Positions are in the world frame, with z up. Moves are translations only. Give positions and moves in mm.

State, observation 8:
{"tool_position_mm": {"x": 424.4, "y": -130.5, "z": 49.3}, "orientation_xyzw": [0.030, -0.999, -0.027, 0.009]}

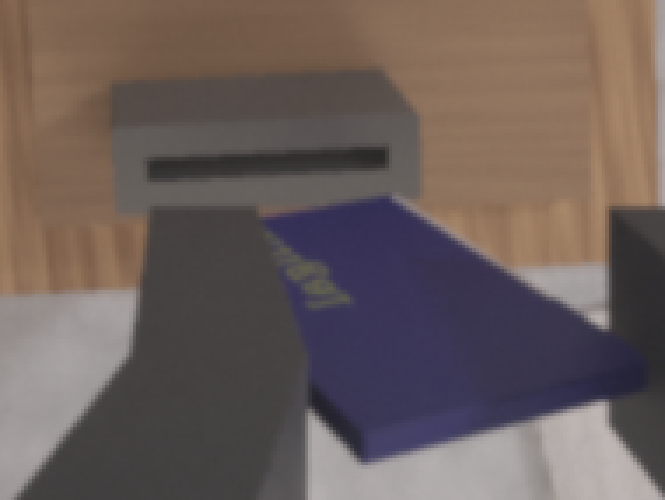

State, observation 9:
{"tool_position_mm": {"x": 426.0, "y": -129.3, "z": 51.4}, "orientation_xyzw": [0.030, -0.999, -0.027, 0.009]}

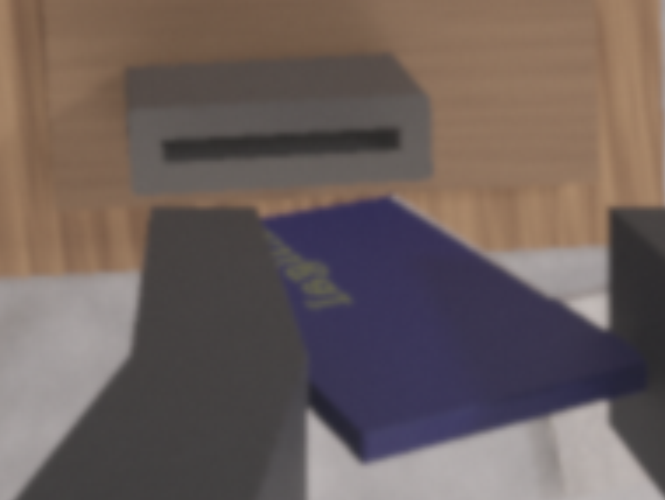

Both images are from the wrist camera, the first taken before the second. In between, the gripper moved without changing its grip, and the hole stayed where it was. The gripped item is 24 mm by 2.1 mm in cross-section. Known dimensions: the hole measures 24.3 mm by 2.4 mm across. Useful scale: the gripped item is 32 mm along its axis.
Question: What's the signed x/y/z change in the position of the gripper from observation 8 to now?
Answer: {"x": 1.6, "y": 1.2, "z": 2.1}
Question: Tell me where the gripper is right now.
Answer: {"x": 426.0, "y": -129.3, "z": 51.4}
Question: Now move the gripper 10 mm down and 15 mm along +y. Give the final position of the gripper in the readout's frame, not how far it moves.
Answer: {"x": 426.0, "y": -114.3, "z": 41.4}
